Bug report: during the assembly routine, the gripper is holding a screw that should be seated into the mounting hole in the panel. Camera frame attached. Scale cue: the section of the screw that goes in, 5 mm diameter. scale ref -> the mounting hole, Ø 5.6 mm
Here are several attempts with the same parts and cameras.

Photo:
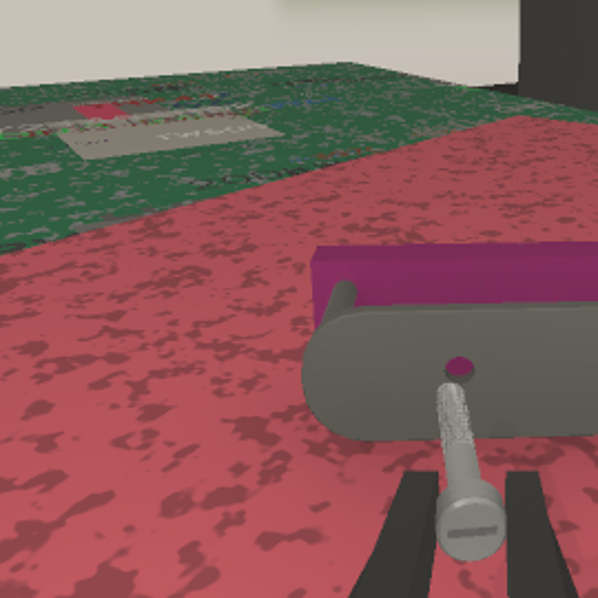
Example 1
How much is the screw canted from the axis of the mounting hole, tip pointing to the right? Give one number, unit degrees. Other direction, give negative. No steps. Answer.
-5
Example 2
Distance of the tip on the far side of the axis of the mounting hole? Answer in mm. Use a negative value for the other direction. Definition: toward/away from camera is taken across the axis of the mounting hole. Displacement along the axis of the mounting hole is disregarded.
0.1
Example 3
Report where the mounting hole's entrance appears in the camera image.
[459, 370]
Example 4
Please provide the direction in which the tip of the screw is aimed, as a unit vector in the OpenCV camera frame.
[-0.13, -0.23, 0.96]
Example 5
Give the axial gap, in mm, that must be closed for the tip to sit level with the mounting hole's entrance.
8.6 mm

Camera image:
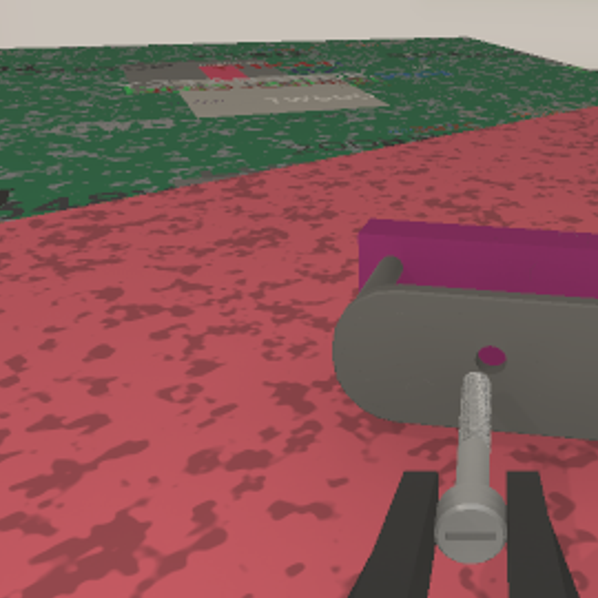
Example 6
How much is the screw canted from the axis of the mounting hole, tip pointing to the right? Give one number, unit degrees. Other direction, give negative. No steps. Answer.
-6
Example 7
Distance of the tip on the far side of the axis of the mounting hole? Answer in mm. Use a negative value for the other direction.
3.0
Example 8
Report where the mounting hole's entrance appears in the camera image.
[491, 360]
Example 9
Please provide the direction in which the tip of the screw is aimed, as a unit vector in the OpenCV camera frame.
[0.00, -0.30, 0.95]
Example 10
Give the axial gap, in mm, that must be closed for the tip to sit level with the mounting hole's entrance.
3.8 mm

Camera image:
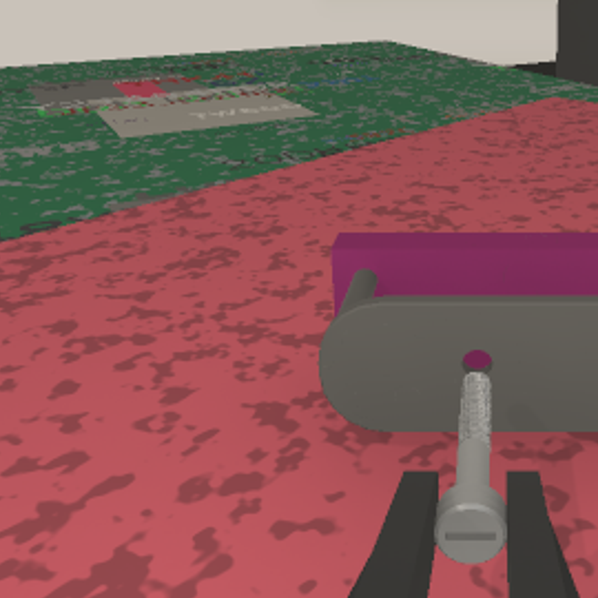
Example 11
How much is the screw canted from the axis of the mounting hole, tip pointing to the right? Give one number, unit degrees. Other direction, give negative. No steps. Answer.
0
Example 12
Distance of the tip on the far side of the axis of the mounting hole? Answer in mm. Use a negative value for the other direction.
0.0
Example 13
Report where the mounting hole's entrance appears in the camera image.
[477, 363]
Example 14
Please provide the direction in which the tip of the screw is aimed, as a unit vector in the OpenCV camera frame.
[0.00, -0.30, 0.95]
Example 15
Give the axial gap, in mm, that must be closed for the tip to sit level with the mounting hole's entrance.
7.0 mm

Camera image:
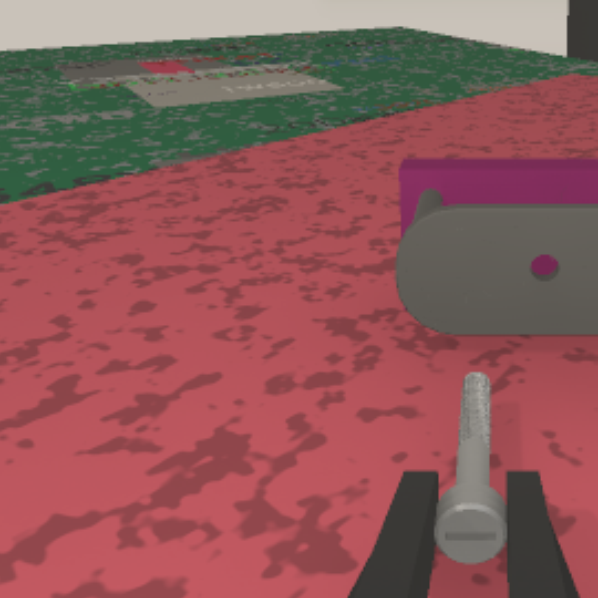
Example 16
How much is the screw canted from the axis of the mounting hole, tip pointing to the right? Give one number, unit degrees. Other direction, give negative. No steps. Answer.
0
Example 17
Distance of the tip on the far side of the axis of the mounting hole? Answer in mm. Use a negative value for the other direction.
12.4
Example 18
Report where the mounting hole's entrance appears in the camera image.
[544, 268]
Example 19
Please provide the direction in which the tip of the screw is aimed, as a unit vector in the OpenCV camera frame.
[0.00, -0.30, 0.95]
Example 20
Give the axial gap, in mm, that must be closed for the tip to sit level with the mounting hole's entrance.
21.0 mm
